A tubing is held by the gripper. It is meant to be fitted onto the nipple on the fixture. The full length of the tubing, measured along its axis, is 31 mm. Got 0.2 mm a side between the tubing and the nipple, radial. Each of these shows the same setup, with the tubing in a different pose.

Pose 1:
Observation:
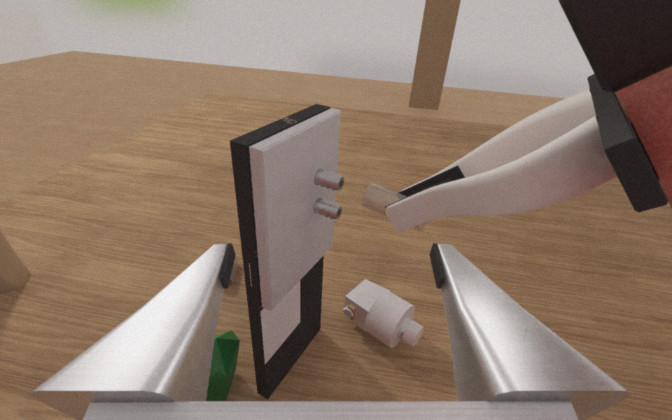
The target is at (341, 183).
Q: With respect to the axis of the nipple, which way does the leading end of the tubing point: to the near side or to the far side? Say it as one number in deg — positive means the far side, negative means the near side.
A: 8
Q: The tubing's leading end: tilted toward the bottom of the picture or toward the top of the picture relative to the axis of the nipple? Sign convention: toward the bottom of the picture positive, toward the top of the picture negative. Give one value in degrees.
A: -4
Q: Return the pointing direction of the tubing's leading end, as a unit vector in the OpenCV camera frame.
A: [-0.78, -0.36, 0.51]

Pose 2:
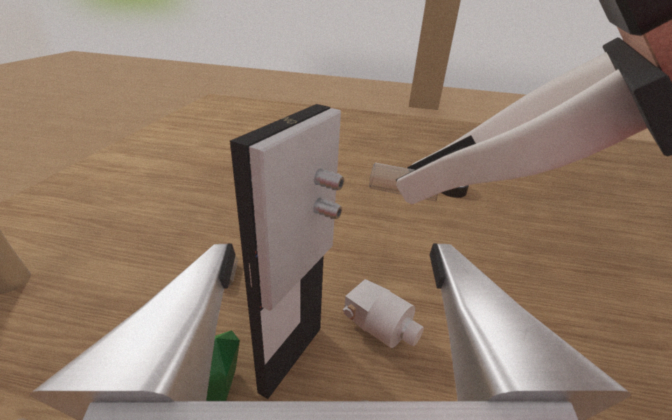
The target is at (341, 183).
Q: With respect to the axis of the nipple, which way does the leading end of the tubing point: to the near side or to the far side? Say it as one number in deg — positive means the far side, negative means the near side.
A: -11
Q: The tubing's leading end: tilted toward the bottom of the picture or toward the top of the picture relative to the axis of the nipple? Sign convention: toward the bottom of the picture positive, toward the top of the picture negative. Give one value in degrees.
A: 5
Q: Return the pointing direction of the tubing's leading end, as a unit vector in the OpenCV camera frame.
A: [-0.96, -0.21, 0.21]

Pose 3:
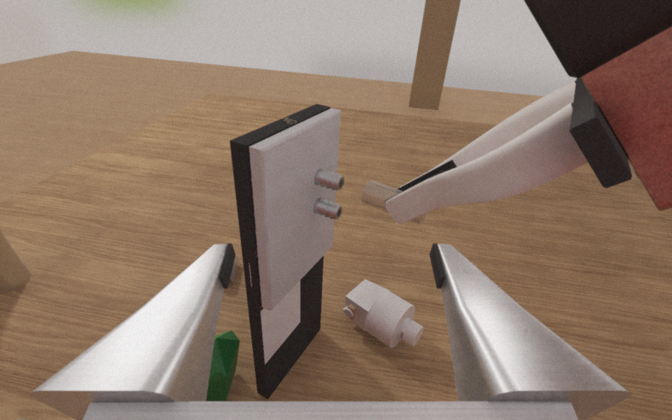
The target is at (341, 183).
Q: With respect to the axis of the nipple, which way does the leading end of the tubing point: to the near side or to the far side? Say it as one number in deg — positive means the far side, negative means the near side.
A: 0
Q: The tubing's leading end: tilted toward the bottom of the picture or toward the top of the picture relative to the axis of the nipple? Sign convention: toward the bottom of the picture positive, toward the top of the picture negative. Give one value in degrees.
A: -3
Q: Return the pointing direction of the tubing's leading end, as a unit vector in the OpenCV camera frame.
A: [-0.86, -0.35, 0.38]
